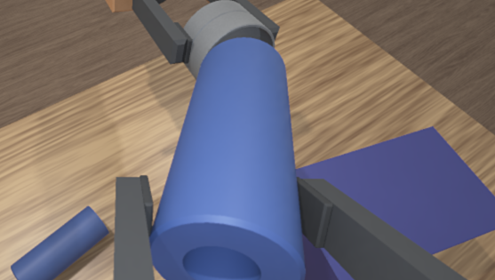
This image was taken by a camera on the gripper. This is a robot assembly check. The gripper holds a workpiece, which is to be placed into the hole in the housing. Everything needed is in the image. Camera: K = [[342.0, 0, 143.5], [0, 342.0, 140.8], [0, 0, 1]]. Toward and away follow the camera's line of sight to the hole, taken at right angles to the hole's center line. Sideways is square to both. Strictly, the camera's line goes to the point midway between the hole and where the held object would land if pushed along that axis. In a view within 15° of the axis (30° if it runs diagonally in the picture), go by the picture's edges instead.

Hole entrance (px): [237, 63]
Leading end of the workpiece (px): [240, 77]
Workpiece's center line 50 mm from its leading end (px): [232, 158]
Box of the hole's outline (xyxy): [201, 26, 272, 95]
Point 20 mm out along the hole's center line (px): [262, 90]
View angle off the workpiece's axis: 28.7 degrees
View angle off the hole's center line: 47.9 degrees
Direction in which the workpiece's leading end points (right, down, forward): [0.26, -0.62, 0.74]
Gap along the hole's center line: 12.7 mm
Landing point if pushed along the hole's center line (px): [226, 61]
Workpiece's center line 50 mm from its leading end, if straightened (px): [320, 168]
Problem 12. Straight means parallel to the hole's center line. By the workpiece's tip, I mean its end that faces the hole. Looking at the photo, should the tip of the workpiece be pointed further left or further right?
It should be pointed further left.
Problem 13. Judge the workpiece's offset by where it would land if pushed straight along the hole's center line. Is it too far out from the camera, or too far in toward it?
Too far in toward the camera, 6.0 mm.
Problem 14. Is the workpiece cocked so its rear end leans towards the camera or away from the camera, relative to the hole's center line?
Towards
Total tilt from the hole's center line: 34.8 degrees
